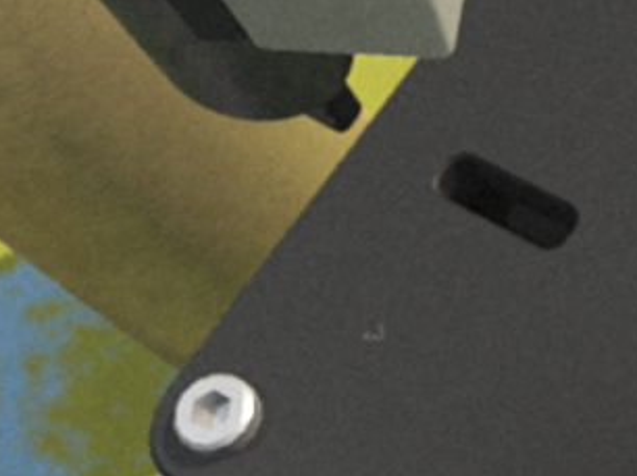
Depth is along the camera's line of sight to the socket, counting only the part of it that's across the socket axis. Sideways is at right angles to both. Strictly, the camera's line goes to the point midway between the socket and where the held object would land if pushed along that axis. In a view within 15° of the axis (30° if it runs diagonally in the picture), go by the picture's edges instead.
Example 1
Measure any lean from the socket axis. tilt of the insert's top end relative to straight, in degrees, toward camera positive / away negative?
+6°
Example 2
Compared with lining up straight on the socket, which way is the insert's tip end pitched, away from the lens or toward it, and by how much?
Away from the lens, 6°
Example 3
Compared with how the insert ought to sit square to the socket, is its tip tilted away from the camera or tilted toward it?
Away from the camera
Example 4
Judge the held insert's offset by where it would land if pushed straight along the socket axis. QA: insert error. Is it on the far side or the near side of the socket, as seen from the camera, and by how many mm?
Near side, 3.8 mm
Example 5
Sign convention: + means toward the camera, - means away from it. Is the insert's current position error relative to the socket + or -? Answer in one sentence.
The error is +.
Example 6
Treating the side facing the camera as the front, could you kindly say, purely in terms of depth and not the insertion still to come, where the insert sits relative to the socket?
In front of it
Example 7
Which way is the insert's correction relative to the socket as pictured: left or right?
Right
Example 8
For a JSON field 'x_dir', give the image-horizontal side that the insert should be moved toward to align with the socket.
right
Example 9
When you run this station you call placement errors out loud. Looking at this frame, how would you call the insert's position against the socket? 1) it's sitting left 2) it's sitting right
1
